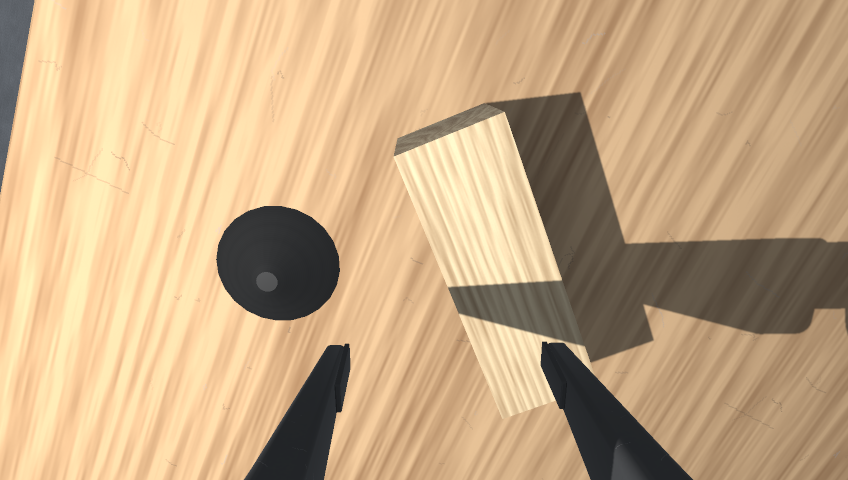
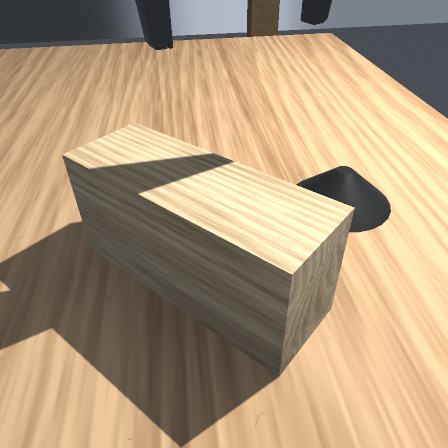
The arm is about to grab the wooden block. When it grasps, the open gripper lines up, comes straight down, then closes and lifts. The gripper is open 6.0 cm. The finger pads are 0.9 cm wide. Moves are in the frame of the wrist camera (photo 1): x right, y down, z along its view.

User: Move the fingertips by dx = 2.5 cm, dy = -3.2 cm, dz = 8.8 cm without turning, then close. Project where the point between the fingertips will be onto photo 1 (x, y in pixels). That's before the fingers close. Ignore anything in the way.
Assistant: [490, 248]

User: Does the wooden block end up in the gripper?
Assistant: Yes.

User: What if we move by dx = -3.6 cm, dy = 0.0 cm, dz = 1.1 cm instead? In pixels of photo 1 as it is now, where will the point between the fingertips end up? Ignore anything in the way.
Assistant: [337, 347]

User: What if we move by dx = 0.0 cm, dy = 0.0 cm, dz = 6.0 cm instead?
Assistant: [440, 324]

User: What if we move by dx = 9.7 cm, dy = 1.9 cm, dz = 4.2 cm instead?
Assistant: [689, 380]

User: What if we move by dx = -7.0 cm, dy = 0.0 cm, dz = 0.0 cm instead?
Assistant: [222, 354]
